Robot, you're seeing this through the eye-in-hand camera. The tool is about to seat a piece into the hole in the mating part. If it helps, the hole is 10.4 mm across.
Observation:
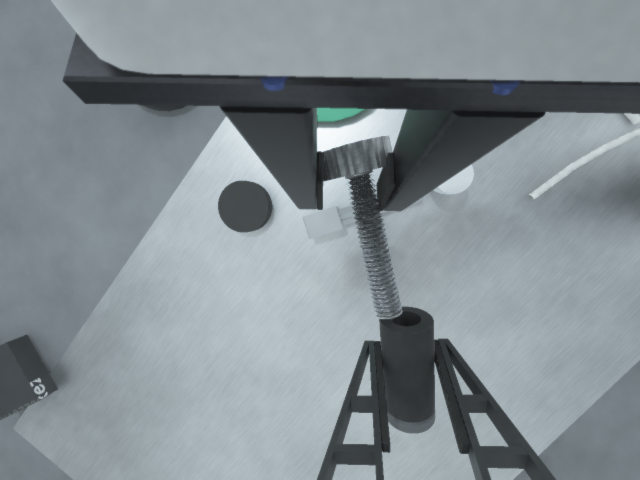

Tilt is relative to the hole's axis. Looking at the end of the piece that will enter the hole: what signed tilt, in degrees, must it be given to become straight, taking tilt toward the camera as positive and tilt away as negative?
-4°
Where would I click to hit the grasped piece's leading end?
[389, 313]
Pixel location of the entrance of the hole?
[405, 318]
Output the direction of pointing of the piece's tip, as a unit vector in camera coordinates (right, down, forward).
[0.23, 0.96, 0.17]
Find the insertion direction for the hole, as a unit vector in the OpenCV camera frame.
[0.11, 0.96, 0.27]
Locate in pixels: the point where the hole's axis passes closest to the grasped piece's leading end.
[405, 313]
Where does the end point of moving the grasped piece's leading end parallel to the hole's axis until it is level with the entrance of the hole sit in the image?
[389, 318]
